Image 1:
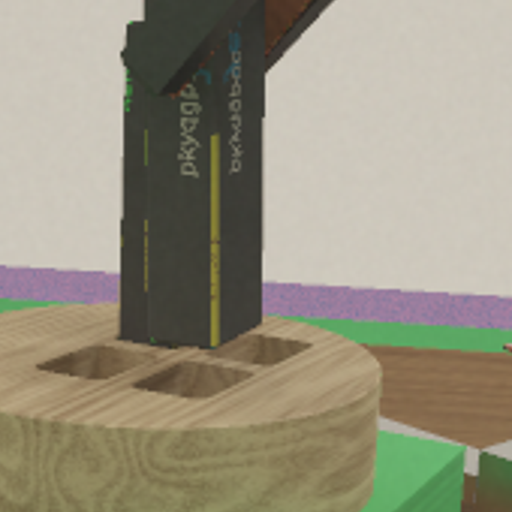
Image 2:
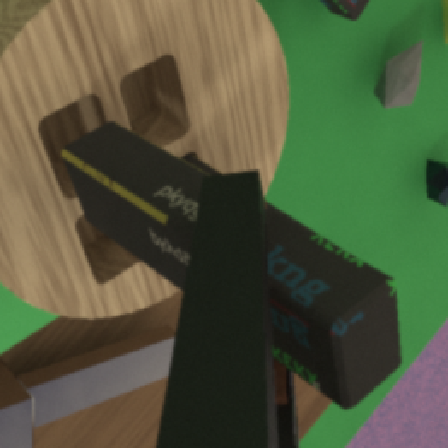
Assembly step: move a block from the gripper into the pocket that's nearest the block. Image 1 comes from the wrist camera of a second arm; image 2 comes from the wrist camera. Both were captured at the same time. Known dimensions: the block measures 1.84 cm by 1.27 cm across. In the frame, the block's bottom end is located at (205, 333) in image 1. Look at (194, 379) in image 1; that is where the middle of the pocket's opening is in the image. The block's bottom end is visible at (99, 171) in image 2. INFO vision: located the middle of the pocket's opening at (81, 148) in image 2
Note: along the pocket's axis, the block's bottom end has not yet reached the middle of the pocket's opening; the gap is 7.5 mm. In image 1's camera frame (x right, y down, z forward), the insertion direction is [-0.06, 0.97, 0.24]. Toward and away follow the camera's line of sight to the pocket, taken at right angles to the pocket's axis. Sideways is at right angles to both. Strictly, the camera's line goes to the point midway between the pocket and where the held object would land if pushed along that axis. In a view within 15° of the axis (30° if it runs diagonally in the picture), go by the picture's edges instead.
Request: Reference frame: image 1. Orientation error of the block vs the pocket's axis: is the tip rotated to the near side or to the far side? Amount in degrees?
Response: 1° to the far side
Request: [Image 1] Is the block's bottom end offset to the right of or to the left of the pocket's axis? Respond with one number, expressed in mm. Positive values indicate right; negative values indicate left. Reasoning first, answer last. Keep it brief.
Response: Tip at (205, 333), pocket at (194, 379)
Gap along the axis ≈ 7.5 mm
Pushed straight in, it lands at (204, 378)
Its miss has a component of 9.7 px right
Scale that way ≈ 6.11 px/mm
Offset = 9.7 / 6.11 = 1.6 mm
=> +1.6
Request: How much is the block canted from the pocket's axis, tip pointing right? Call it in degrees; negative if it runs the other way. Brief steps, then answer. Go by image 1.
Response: Tip at (205, 333)
30 mm back along its center line: (205, 149)
If it were straight, that would be at (213, 149)
The difference has a component of 7.5 px left
At about 6.37 px/mm, that's 7.5 / 6.37 = 1.2 mm
Its back end leans asin(1.2 / 30) = 2° that way, so its tip points right
=> +2
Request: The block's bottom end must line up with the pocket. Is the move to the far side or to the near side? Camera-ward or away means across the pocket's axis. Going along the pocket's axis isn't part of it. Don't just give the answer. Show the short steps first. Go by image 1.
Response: Image 1: tip at (205, 333), pocket at (194, 379)
Image 2: tip at (99, 171), pocket at (81, 148)
Let g be the gap along the axis, d the offset away from image 1's camera, and s the offset to the right in image 1
s ≈ 1.6 mm
In image 1 it looks 7.5 mm out along the axis: 0.96 g + 0.28 d = 7.5
In image 2 it looks 5.5 mm out along the axis: 0.61 g + 0.79 d - 0.02 s = 5.5
Solving: g = 7.4 mm, d = 1.3 mm
=> Near side
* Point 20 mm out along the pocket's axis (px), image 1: (199, 259)
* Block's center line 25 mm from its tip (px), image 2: (176, 221)
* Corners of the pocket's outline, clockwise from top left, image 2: (34, 122), (97, 89), (122, 171), (65, 203)
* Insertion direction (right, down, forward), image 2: [-0.65, -0.45, 0.62]
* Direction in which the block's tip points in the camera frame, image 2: [-0.66, -0.41, 0.63]
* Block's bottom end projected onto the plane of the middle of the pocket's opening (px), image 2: (80, 157)
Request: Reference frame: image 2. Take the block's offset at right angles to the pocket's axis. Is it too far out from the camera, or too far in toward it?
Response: Too far out from the camera, 1.1 mm.
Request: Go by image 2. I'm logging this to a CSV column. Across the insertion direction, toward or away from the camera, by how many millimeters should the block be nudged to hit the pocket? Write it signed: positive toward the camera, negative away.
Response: 1.1
